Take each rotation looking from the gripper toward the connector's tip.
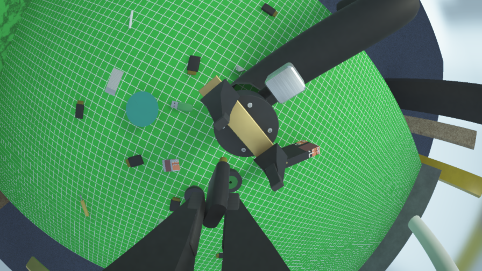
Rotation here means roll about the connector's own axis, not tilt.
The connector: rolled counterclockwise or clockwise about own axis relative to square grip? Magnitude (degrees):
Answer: 22° clockwise

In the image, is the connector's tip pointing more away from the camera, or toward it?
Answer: Away
